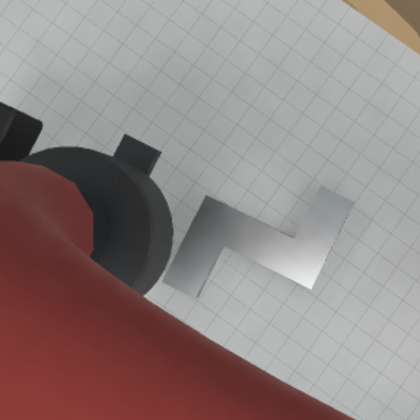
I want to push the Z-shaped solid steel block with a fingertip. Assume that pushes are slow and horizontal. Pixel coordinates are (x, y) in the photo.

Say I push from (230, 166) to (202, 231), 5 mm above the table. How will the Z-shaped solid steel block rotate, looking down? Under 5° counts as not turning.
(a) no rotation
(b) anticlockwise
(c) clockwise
b

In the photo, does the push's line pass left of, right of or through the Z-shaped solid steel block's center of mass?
Left of it

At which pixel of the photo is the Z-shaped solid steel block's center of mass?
(259, 241)
